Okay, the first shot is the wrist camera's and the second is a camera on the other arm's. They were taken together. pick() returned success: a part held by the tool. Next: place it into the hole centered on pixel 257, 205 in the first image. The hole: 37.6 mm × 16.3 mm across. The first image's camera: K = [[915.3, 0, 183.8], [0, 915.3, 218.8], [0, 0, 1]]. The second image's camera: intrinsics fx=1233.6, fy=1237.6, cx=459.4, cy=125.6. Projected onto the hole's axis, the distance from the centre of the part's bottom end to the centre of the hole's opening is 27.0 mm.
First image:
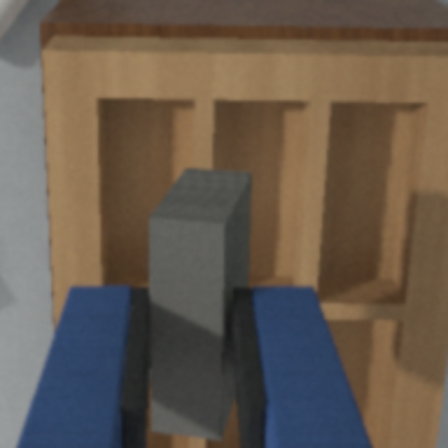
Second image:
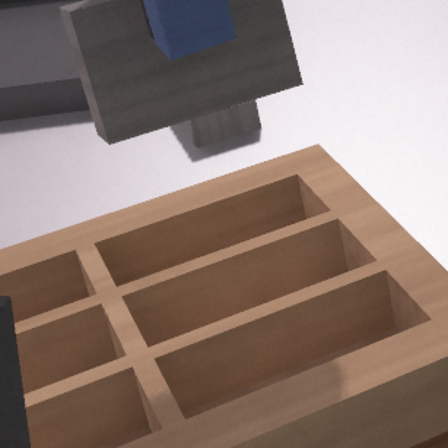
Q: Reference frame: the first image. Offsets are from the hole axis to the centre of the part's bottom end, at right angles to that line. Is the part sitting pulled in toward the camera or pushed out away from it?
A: Pulled in toward the camera, 1.2 mm.
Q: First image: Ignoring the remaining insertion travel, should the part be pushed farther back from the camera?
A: Yes.
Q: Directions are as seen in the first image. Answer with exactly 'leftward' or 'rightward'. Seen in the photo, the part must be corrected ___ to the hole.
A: rightward
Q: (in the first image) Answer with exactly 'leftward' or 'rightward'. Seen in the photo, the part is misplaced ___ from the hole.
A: leftward
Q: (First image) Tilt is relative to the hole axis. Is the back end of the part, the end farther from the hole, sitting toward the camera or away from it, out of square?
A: Toward the camera
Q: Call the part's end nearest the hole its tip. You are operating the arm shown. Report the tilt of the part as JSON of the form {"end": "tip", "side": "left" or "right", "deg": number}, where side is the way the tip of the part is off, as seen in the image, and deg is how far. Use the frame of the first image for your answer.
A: {"end": "tip", "side": "right", "deg": 12}
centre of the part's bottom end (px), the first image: (217, 269)
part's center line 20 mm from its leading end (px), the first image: (186, 333)
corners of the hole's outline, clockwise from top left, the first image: (213, 99), (311, 101), (298, 303), (208, 301)
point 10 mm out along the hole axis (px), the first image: (261, 227)
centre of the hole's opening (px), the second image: (249, 278)
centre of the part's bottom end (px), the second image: (201, 109)
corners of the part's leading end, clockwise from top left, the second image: (97, 135), (284, 77), (303, 84), (109, 145)
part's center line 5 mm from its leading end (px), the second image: (192, 78)
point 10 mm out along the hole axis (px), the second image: (237, 224)
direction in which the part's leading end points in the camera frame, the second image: [0.21, 0.94, 0.26]
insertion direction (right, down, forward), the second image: [0.11, 0.89, 0.45]
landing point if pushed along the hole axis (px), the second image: (235, 257)
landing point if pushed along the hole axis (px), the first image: (214, 204)
